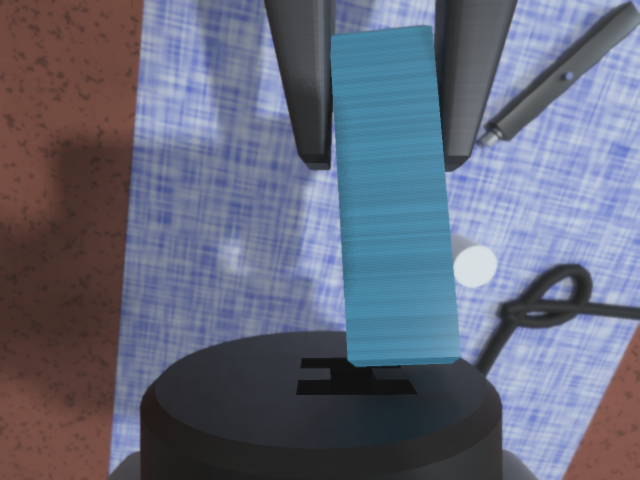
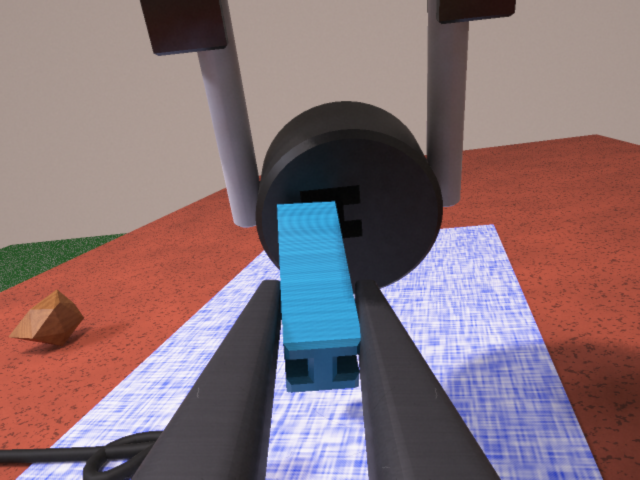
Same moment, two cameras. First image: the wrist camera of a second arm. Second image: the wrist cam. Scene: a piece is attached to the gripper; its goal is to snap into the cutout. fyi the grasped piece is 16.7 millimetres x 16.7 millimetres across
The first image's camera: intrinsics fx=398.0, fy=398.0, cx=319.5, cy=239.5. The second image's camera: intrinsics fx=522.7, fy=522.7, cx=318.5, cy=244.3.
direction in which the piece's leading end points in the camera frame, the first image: [0.05, 0.99, -0.12]
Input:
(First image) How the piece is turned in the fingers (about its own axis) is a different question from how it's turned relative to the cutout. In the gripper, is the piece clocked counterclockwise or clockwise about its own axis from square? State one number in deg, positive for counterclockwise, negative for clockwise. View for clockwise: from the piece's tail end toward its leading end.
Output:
0
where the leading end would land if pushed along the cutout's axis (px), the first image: (398, 371)
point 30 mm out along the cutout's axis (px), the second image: (337, 269)
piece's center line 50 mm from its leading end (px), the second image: (321, 353)
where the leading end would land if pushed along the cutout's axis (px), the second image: (306, 220)
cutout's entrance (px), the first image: (352, 373)
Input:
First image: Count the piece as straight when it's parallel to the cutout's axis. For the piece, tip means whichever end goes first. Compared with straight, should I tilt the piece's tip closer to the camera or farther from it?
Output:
Farther from the camera.
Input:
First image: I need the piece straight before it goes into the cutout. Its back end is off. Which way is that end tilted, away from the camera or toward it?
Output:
Away from the camera.
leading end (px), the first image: (398, 356)
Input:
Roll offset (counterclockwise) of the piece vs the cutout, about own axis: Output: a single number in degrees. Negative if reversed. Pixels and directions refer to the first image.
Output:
-5
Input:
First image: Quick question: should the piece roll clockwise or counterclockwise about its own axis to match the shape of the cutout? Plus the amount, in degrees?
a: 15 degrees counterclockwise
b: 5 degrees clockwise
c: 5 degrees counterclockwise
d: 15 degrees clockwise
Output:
c
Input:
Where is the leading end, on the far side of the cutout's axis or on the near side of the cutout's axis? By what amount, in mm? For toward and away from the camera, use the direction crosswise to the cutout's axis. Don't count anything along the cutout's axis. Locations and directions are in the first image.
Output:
far side, 2.1 mm
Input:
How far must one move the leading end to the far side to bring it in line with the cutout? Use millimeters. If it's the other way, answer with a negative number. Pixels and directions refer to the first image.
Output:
-2.1
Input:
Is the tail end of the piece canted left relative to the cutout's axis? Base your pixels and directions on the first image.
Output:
yes
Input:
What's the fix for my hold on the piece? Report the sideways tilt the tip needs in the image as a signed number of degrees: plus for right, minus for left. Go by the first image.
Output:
-4°
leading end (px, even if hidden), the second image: (306, 224)
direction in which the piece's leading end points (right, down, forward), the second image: [-0.09, -0.62, 0.78]
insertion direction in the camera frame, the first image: [0.00, 1.00, 0.01]
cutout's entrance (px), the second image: (332, 214)
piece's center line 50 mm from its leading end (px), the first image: (378, 77)
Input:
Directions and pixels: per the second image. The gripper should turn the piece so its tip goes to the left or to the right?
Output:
So the tip goes to the right.
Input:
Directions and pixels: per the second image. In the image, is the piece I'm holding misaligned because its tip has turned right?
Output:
No
